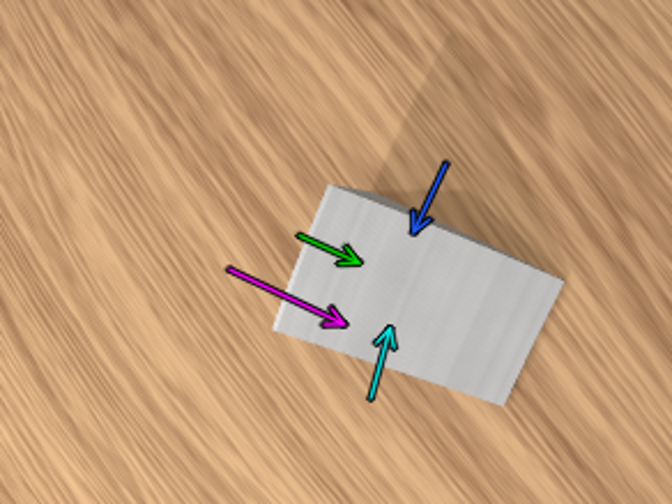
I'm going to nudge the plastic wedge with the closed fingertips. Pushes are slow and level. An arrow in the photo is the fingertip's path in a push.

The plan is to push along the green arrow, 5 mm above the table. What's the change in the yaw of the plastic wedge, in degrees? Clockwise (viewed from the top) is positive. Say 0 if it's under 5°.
0

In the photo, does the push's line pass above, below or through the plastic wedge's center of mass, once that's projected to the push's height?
Through it

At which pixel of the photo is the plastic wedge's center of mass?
[397, 286]

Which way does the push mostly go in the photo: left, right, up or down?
right

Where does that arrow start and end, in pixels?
From [298, 235] to [359, 262]
